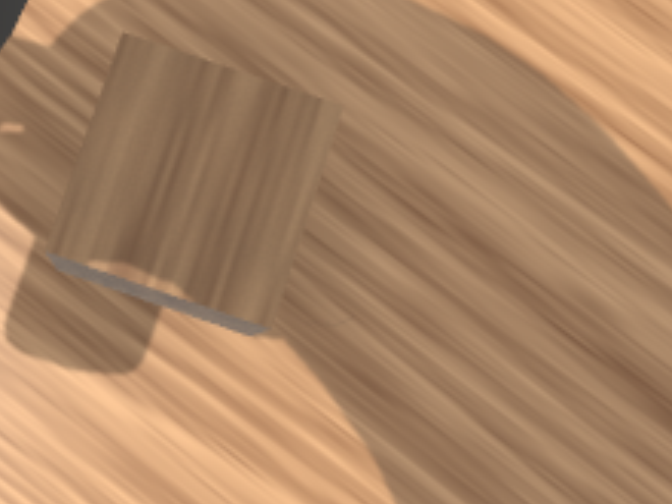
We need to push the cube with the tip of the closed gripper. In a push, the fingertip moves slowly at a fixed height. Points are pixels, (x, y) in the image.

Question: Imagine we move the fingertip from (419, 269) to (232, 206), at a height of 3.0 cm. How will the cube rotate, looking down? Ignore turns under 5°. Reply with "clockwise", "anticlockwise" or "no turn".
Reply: no turn
